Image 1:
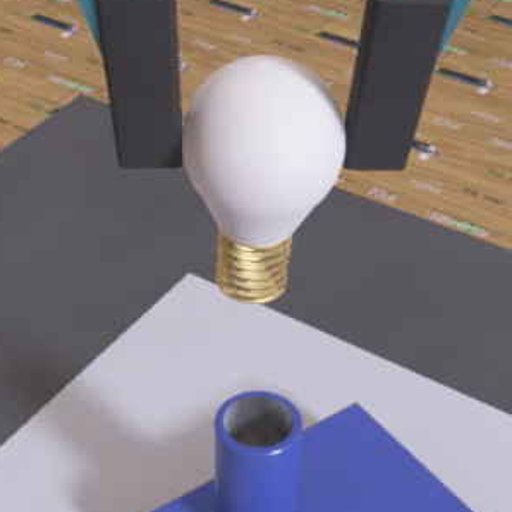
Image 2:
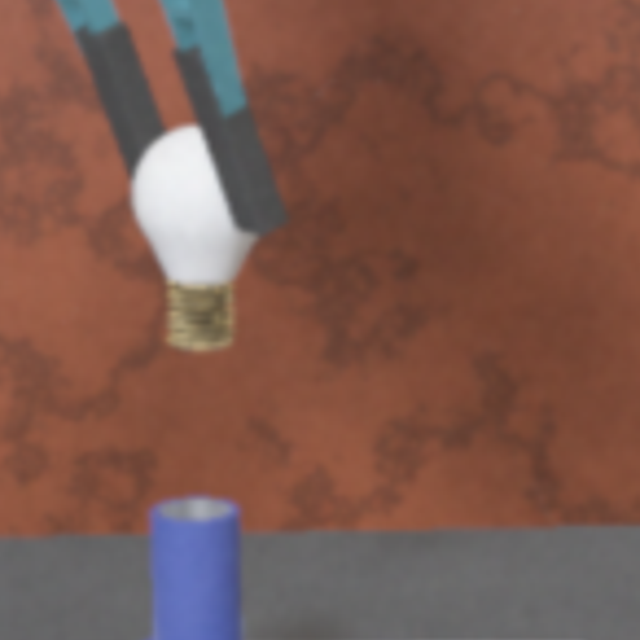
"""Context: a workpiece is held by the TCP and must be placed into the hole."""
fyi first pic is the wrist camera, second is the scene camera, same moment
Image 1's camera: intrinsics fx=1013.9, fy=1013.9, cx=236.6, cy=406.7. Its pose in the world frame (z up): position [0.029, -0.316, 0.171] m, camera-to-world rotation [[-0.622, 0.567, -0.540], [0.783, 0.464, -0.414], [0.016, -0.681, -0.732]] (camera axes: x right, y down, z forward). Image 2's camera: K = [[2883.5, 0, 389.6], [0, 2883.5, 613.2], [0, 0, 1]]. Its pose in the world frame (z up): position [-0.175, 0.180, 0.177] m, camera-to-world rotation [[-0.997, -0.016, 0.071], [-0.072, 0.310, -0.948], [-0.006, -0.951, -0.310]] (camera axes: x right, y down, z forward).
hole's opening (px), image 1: (258,421)
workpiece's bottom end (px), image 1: (250,282)
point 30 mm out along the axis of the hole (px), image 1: (263,317)
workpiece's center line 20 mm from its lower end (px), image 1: (258,195)
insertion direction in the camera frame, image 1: [-0.02, 0.68, 0.73]
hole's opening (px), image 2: (194,509)
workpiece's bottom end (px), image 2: (201,341)
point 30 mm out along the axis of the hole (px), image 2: (190,371)
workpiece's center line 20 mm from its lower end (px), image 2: (201,247)
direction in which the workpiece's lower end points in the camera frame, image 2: [-0.02, 0.94, 0.34]
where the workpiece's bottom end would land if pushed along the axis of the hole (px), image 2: (205,503)
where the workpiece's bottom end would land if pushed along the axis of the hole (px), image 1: (246,406)

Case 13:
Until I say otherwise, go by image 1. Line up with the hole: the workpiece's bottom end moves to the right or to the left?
right

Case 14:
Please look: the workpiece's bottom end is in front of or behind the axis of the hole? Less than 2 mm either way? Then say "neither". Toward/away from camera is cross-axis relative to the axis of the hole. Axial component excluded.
behind

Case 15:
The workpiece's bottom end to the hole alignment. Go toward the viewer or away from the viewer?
toward

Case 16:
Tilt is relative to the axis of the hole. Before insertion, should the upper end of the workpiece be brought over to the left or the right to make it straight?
left

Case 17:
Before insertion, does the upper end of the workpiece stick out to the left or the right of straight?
right
